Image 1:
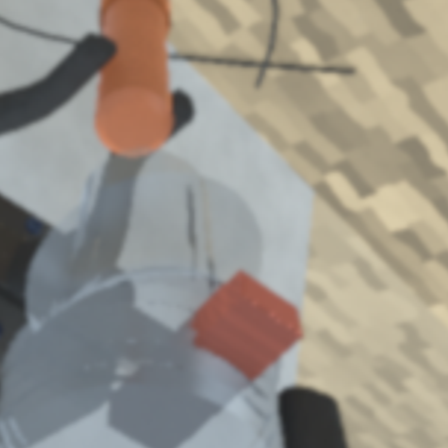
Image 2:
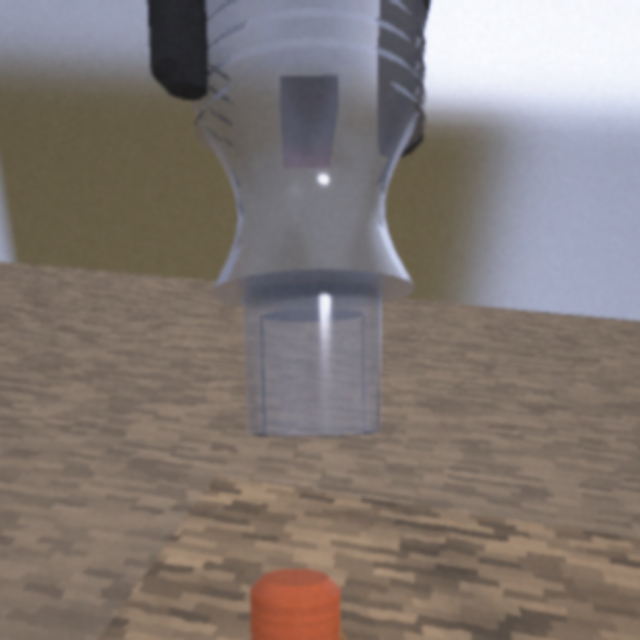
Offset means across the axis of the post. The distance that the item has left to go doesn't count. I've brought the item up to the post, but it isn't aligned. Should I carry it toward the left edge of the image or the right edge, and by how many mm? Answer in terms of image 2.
The left edge, 3.0 mm
